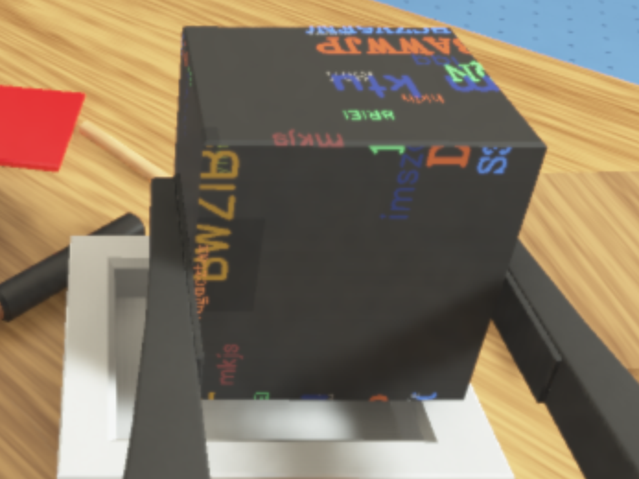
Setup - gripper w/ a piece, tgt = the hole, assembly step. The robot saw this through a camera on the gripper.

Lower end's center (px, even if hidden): (301, 320)
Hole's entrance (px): (252, 338)
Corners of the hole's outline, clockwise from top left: (114, 262), (360, 263), (426, 434), (116, 432)
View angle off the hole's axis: 42.2°
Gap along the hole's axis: 0.29 cm

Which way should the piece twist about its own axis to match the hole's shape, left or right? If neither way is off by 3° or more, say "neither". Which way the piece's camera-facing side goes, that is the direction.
neither

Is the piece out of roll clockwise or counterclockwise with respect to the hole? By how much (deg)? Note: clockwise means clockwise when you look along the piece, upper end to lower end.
0.0°

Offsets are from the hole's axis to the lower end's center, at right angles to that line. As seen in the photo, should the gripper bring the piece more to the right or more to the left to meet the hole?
It should bring it more to the left.

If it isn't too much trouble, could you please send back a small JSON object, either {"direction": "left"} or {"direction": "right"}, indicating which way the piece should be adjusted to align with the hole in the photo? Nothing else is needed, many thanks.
{"direction": "left"}

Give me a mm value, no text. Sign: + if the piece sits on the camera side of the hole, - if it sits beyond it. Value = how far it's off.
-3.9

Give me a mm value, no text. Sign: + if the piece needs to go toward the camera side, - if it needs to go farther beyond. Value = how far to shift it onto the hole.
3.9
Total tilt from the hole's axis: 0.1°
